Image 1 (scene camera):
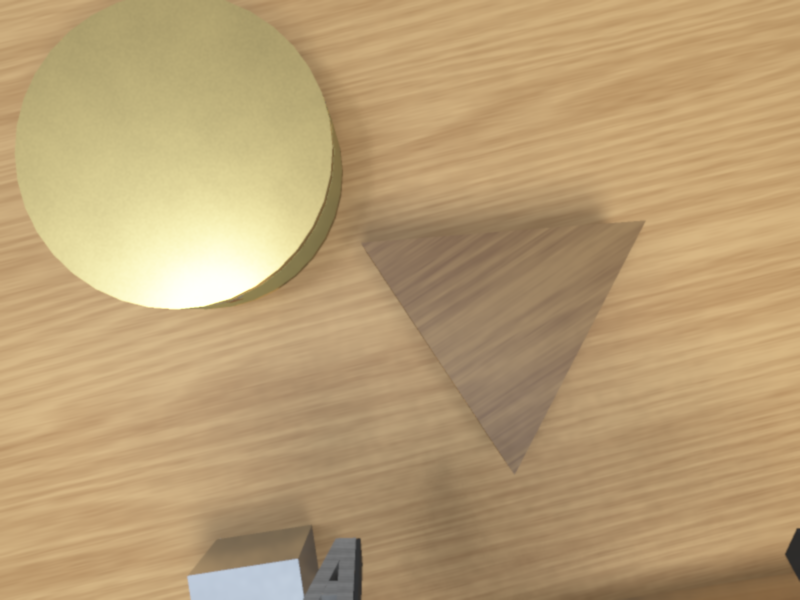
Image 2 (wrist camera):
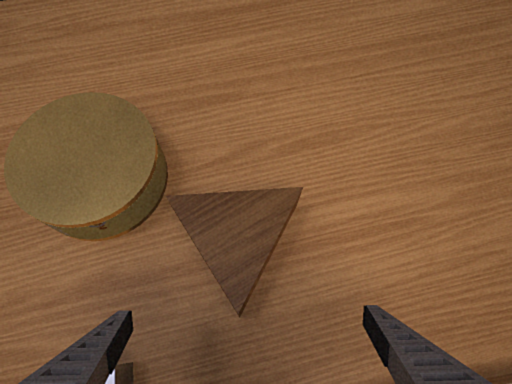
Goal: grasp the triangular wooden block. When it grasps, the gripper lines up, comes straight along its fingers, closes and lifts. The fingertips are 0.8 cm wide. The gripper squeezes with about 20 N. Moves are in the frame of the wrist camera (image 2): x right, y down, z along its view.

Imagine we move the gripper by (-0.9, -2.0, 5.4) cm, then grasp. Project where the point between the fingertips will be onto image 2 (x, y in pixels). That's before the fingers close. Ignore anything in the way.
(233, 244)

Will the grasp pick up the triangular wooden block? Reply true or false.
false

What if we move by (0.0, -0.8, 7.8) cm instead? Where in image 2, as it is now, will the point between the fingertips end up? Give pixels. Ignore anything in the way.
(251, 259)

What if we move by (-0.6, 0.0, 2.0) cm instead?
(236, 302)
